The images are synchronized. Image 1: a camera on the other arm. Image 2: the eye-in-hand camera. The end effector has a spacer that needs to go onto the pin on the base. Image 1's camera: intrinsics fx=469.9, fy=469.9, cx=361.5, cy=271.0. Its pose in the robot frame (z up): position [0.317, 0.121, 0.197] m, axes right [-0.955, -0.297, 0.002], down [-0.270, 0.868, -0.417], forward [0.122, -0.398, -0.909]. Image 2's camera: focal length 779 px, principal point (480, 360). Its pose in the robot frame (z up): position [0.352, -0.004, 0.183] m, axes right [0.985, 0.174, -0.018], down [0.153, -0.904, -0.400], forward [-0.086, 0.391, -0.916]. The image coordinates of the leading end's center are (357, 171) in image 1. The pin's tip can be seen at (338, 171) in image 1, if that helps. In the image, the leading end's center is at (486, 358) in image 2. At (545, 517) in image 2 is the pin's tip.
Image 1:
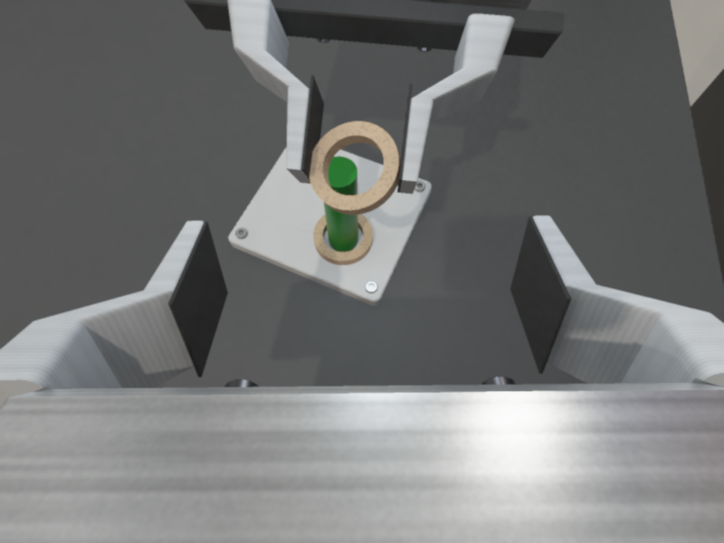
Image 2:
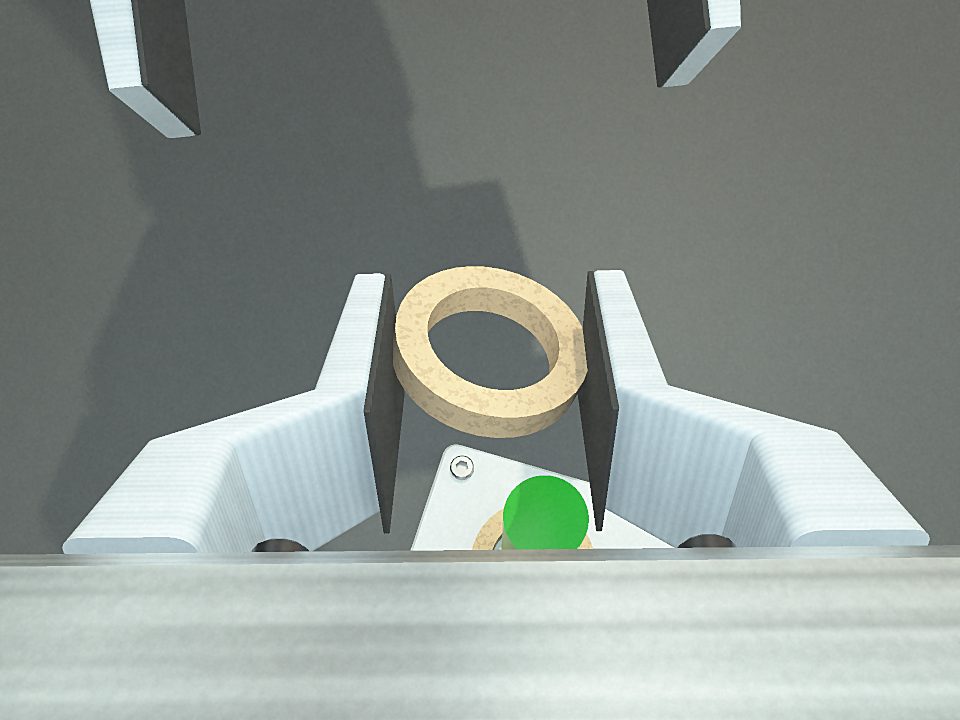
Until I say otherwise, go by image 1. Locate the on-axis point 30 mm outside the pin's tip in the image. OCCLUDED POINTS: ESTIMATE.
(334, 111)
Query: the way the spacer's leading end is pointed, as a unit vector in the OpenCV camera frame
[0.25, 0.17, 0.95]
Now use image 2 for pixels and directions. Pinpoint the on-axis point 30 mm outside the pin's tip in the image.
(560, 465)
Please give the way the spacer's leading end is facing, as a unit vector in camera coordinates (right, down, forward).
[-0.20, 0.63, 0.75]
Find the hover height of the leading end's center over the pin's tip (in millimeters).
24.5
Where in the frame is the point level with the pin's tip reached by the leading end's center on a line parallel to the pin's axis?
(488, 416)
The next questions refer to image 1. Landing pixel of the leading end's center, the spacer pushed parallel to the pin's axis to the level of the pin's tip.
(357, 214)
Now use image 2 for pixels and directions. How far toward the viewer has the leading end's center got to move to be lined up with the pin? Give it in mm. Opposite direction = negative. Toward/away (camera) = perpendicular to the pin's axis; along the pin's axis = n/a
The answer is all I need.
16.0
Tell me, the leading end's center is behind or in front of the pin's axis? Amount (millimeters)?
16.0 mm behind
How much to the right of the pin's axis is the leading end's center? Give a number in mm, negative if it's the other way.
-11.0
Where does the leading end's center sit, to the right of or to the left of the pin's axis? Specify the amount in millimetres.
11.0 mm left
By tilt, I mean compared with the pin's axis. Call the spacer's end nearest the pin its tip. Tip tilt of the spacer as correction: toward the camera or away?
As correction, the tip should be tilted 18° away from the camera.
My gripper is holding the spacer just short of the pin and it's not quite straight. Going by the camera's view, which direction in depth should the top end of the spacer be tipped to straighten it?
Toward the camera
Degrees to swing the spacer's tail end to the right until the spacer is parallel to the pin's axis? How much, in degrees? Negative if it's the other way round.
-11
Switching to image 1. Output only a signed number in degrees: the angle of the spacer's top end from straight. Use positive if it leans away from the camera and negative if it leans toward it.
-14
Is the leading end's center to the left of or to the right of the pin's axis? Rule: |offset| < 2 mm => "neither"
right
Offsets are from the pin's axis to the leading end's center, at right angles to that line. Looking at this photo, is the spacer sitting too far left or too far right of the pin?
It's sitting too far right.
